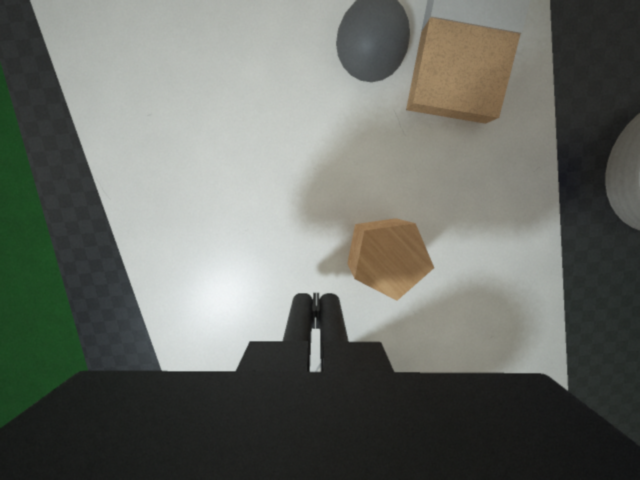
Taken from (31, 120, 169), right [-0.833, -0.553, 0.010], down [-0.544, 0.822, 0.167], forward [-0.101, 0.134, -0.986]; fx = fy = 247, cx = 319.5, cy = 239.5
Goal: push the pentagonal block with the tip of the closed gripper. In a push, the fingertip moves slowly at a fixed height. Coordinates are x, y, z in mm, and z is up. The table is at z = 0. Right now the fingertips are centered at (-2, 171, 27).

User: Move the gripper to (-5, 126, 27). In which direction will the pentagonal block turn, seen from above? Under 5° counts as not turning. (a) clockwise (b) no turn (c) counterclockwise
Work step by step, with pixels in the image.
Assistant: The push goes from (316, 300) to (363, 242).
In the image, it goes mostly up.
The center of mass is at (385, 254). Projected to the push's height, it's at (389, 257).
The push's line passes left of the center of mass.
Pushing up, left of the center of mass, turns it clockwise.
Answer: a
